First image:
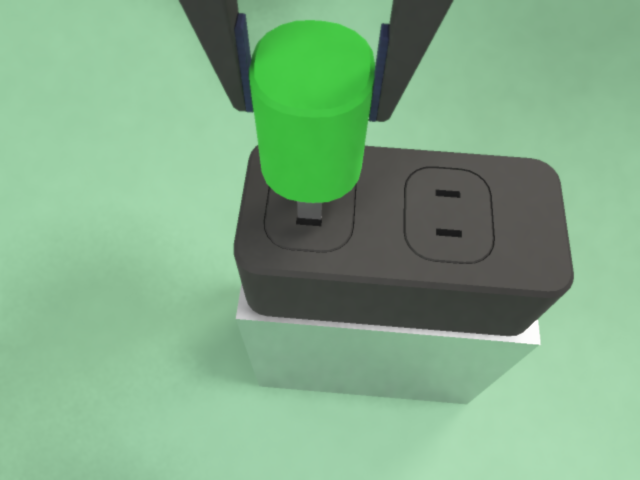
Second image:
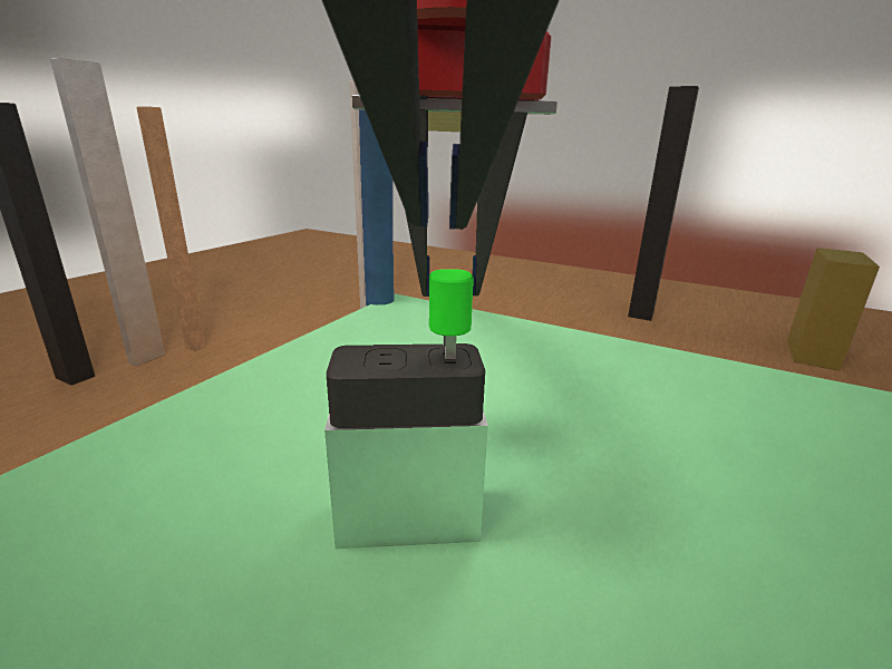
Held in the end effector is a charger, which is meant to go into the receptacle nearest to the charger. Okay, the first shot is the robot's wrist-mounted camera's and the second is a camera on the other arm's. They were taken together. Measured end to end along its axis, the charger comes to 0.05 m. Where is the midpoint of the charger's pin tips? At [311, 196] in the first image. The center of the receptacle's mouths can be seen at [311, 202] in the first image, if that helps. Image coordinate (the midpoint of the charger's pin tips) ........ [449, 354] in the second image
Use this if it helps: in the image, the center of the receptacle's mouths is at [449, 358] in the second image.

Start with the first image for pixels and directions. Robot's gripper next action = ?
It's lined up and straight, so slide it straight in.
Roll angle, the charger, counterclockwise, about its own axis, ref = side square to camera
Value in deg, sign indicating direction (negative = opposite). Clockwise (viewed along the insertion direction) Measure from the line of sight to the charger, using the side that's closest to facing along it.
-5
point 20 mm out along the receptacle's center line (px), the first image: [311, 159]
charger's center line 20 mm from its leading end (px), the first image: [312, 153]
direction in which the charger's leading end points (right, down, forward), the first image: [-0.02, 0.46, 0.89]
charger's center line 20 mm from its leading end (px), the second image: [450, 323]
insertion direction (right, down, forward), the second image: [-0.02, 0.92, 0.39]
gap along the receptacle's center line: 2.5 mm
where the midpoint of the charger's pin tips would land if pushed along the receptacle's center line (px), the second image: [449, 358]
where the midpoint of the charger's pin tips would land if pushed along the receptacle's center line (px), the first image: [311, 201]
